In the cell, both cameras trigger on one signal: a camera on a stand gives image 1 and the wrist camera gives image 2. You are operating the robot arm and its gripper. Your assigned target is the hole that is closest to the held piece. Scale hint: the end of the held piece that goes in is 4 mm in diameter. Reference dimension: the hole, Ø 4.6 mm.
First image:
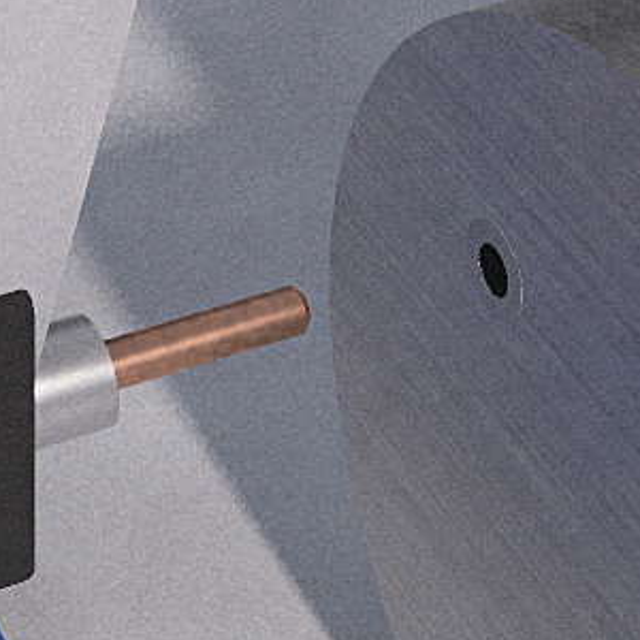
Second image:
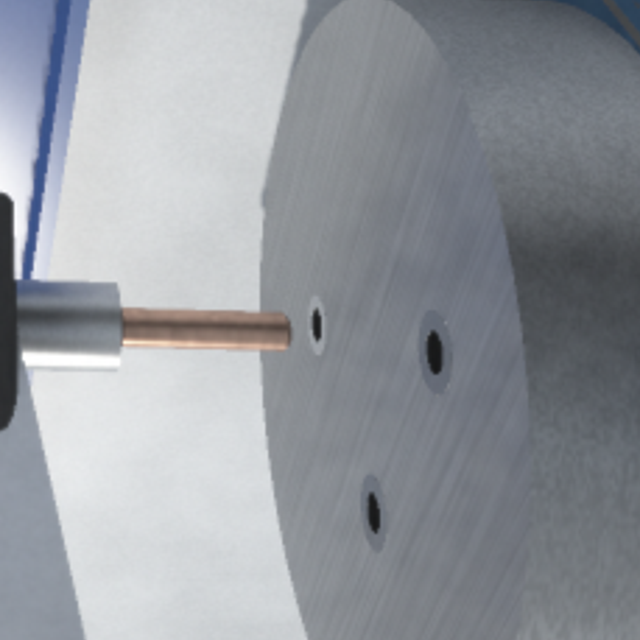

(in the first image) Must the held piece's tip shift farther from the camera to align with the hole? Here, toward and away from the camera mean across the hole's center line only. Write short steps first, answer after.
The first image: tip at (301, 307), hole at (493, 270)
The second image: tip at (288, 331), hole at (434, 352)
Let g be the gap along the axis, d the offset away from the first image's camera, and s the offset downward in the first image
s ≈ -1.5 mm
In the first image it looks 15.2 mm out along the axis: 0.9 g + 0.43 d = 15.2
In the second image it looks -1.7 mm across the axis (down is positive): -1.0 d - 0.08 s = -1.7
Solving: g = 16.0 mm, d = 1.8 mm
Answer: no

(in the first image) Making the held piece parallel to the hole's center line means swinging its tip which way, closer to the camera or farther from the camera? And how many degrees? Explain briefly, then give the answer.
If it were straight, the held piece would be seen about 68° from end-on
It's seen about 68° from end-on
Its rear end leans 68 - 68 = 0°
Answer: 0°

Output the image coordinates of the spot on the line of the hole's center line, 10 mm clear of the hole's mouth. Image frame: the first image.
(383, 303)

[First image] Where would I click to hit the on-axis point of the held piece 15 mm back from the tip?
(129, 359)

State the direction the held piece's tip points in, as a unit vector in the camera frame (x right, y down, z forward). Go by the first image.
[0.92, -0.23, 0.32]

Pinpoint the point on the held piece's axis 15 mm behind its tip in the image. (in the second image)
(144, 327)

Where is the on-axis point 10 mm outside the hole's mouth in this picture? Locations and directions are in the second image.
(340, 350)

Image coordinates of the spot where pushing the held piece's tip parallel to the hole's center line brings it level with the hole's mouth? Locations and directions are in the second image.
(440, 336)

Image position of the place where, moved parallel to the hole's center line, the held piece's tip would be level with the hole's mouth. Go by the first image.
(478, 254)
